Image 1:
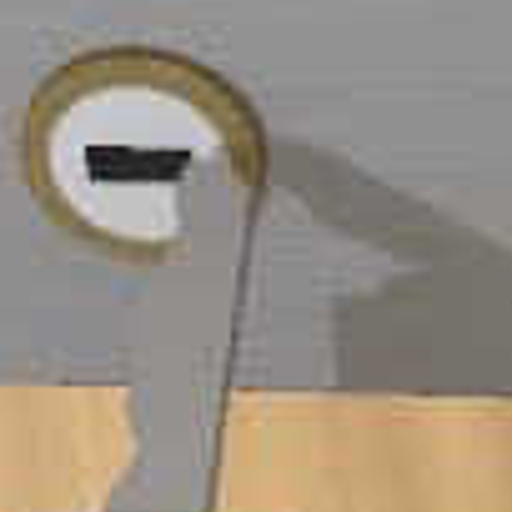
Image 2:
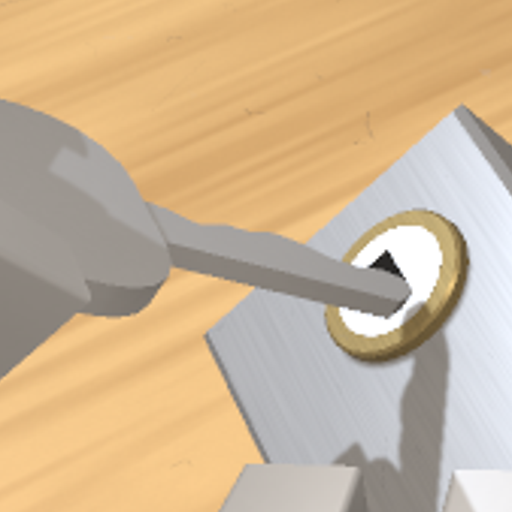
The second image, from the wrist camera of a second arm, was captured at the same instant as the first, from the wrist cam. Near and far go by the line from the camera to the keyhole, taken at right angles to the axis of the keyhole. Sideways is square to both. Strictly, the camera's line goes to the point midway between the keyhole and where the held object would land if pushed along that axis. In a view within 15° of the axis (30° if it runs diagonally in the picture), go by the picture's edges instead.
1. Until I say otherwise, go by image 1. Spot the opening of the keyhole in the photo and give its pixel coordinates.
(141, 165)
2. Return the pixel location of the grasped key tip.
(207, 169)
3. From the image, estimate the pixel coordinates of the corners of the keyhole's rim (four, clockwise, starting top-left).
(84, 145), (193, 148), (197, 184), (88, 181)
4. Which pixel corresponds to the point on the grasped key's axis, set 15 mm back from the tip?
(181, 333)
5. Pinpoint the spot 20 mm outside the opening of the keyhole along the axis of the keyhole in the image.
(78, 324)
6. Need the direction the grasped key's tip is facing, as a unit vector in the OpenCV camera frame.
[-0.02, -0.76, 0.65]
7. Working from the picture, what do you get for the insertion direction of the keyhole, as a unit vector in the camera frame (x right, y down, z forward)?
[0.00, -0.54, 0.84]
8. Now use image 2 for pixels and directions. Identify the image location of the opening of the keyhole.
(389, 280)
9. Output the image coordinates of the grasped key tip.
(403, 294)
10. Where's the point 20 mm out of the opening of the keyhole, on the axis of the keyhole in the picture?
(267, 193)
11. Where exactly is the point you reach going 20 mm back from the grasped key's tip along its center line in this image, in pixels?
(243, 253)
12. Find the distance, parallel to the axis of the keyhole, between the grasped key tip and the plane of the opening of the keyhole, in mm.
2.0 mm
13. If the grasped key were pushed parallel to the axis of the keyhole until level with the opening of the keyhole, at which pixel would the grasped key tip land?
(415, 302)
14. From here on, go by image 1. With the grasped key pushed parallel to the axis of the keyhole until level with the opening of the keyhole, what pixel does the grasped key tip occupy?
(212, 154)
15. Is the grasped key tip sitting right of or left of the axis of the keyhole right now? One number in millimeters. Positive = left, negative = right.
-4.5
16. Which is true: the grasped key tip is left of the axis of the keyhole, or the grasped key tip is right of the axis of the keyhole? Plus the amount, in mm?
4.5 mm right
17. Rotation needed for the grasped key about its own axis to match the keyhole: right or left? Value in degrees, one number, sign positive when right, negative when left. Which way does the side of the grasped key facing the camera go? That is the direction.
0
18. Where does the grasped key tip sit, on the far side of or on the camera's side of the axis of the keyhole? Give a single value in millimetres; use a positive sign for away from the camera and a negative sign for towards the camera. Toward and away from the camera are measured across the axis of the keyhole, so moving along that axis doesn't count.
-2.9
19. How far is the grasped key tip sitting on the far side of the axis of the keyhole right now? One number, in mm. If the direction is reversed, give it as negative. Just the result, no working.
-2.9
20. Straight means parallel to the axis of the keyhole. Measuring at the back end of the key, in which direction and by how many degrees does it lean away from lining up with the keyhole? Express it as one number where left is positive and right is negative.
-8°
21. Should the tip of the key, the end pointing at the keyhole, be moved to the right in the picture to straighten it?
Yes
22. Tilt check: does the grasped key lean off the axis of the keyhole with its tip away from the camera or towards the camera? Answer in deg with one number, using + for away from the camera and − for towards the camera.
-15
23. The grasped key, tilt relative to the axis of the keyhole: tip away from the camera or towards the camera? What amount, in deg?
15 degrees towards
